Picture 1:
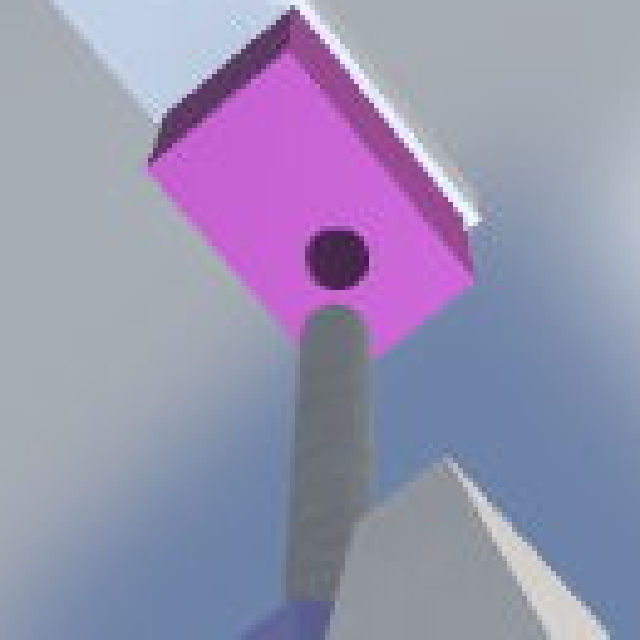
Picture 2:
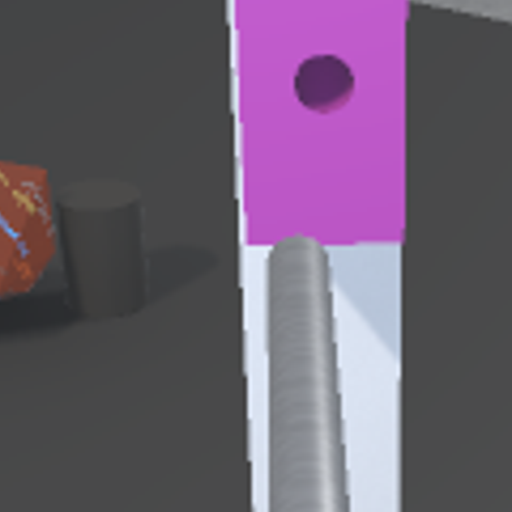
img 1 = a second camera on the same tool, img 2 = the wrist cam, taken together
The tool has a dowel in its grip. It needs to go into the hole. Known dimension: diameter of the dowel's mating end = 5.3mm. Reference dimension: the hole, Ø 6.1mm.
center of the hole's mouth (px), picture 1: [337, 259]
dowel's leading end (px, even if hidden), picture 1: [335, 334]
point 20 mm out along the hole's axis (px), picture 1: [336, 330]
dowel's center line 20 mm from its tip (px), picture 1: [333, 434]
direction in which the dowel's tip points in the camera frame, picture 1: [-0.03, -0.48, 0.88]
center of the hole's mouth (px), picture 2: [324, 84]
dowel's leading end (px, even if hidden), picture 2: [298, 261]
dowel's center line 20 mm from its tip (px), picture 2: [302, 366]
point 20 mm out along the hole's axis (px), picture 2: [330, 151]
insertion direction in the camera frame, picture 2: [-0.07, -0.57, 0.82]
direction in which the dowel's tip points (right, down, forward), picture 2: [-0.07, -0.57, 0.82]
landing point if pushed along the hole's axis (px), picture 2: [291, 122]
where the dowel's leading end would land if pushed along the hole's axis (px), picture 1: [338, 203]
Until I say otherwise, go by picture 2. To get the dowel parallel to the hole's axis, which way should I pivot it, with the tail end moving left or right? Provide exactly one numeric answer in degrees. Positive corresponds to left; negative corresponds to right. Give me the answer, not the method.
0
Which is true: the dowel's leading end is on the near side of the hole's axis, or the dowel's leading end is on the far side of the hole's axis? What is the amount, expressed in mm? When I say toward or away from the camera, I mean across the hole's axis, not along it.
4 mm to the far side
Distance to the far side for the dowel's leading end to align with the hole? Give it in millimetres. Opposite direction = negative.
-4
